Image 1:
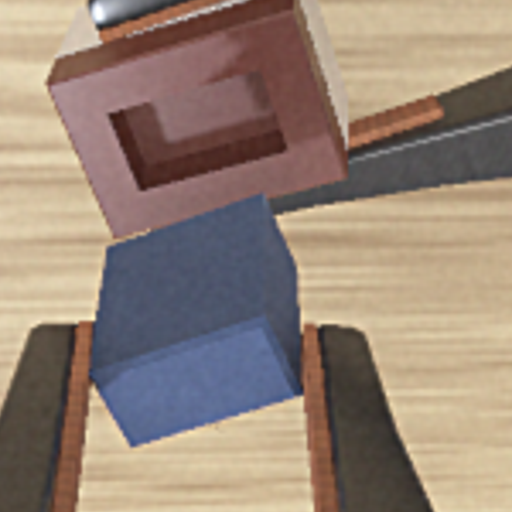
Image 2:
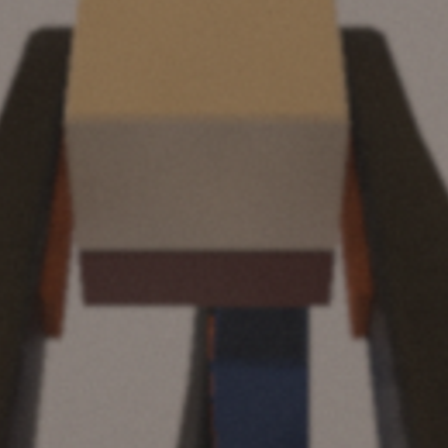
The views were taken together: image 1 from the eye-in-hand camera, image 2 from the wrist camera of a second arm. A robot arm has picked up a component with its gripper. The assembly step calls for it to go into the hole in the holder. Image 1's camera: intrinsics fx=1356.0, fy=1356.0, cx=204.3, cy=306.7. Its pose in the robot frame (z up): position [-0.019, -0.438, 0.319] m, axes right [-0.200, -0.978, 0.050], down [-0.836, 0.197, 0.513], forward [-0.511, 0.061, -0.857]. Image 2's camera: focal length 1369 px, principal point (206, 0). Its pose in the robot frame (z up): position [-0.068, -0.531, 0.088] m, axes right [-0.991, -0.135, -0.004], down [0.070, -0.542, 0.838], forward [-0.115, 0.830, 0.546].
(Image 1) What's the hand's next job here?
Tilt the component's tail end 3 degrees left, pivoting on its leading end. Turn it 3 degrees clockwise, as seen from its tail end. Shift the component 3 mm left and 5 mm to the near side. Then slide it straight in.
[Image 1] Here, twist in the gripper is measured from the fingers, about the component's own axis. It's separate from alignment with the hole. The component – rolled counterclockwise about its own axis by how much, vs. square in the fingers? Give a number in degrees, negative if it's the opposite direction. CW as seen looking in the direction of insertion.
+24
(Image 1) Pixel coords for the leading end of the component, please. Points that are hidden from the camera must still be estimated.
(202, 253)
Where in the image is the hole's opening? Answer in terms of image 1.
(198, 132)
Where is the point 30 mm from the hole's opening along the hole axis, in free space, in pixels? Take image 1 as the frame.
(170, 271)
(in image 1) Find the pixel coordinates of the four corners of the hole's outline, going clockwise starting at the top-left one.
(106, 113), (260, 69), (288, 151), (139, 192)
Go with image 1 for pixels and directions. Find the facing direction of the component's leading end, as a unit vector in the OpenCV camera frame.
[0.03, -0.57, 0.82]
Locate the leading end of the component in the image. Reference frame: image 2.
(263, 292)
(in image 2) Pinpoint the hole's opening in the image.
(206, 180)
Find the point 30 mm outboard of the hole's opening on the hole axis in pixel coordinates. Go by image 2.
(206, 360)
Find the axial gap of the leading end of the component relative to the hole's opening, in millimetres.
18 mm
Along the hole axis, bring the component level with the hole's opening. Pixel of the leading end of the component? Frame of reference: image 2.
(268, 180)
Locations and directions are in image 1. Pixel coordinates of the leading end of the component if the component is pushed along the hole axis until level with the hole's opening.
(215, 175)
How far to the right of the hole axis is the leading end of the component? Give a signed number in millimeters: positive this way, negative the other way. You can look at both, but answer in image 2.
+6
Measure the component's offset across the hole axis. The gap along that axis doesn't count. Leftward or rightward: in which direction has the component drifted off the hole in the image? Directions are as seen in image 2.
Rightward
